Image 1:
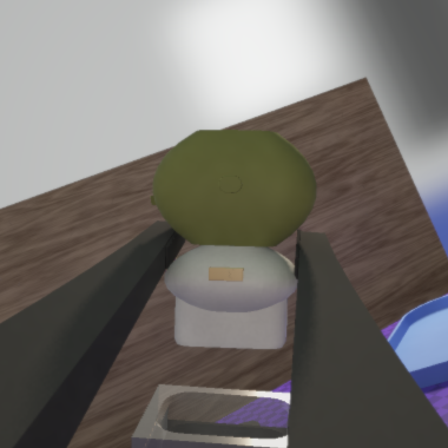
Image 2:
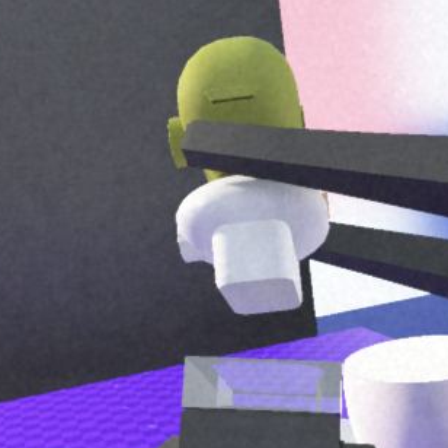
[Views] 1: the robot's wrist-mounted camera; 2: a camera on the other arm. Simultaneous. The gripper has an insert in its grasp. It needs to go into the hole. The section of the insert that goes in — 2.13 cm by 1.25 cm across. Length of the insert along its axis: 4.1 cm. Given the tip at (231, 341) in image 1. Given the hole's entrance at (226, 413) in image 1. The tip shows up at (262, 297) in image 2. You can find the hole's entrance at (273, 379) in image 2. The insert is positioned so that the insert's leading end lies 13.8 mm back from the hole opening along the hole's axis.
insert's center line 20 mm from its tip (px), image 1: (234, 239)
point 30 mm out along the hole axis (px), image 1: (235, 263)
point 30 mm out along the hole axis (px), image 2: (282, 205)
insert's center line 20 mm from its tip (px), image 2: (251, 182)
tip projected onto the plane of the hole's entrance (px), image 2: (257, 378)
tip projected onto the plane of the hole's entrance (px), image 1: (227, 407)
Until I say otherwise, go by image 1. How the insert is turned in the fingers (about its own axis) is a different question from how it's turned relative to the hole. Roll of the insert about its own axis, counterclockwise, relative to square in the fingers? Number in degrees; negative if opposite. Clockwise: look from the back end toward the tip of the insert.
0
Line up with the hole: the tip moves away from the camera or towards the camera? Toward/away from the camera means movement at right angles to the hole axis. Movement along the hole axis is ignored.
towards
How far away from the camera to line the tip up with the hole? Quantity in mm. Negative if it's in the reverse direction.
-2.6
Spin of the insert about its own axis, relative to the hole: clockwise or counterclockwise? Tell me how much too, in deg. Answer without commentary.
1° clockwise
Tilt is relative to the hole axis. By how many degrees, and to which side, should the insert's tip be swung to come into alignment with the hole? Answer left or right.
2 degrees, left
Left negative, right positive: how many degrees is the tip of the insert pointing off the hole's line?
2°
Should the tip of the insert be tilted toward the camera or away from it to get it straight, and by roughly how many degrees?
Away from the camera, 8°
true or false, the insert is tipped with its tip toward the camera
true
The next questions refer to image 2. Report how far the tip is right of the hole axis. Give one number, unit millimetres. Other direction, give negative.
-2.5
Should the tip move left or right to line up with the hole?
right
